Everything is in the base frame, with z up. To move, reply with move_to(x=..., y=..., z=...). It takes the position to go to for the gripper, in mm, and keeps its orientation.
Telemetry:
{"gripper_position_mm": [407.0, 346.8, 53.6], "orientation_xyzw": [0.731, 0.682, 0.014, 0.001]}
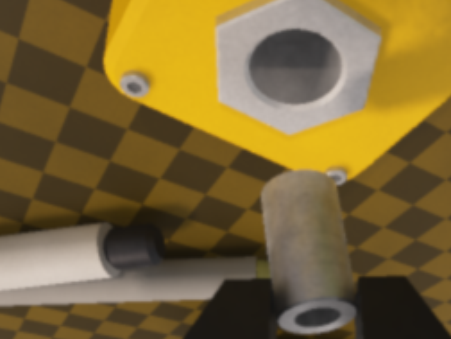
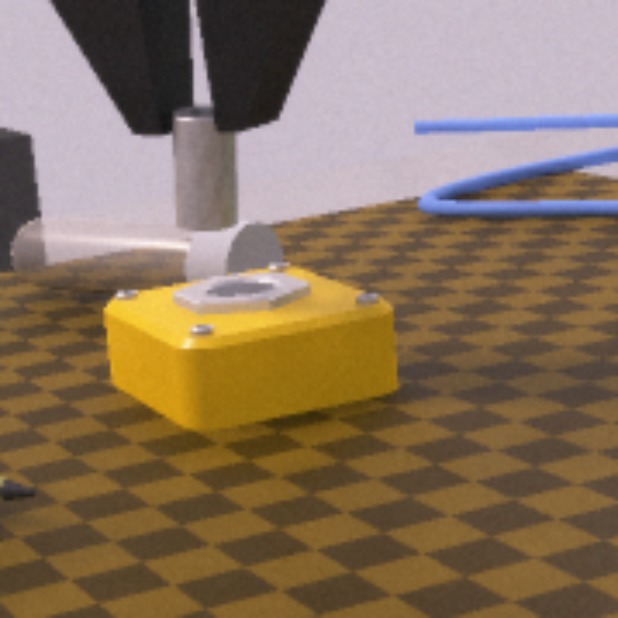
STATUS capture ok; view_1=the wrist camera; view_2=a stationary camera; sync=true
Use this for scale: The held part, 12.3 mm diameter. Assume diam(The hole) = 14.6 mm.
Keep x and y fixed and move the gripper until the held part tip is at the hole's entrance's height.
move_to(x=407.0, y=346.8, z=38.4)

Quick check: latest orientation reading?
[0.731, 0.682, 0.014, 0.001]
